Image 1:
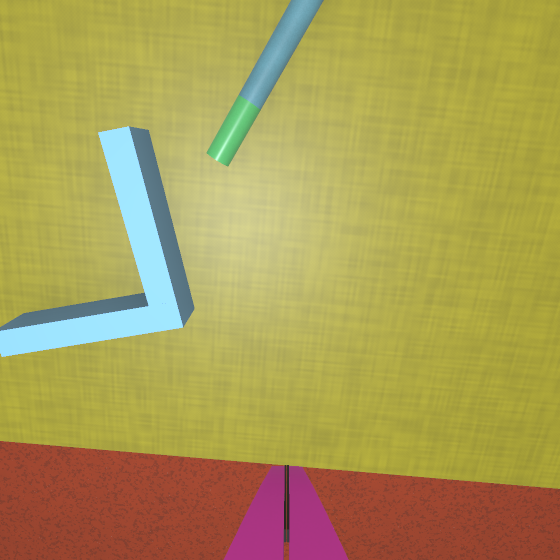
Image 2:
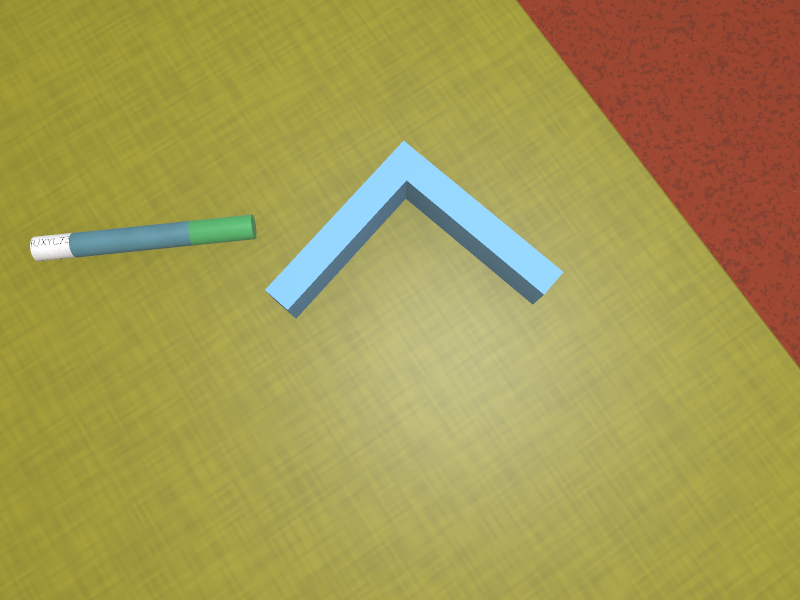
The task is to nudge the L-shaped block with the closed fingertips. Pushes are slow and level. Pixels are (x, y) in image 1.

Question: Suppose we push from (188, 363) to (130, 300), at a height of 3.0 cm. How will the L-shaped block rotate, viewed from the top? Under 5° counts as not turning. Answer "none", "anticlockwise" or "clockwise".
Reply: none
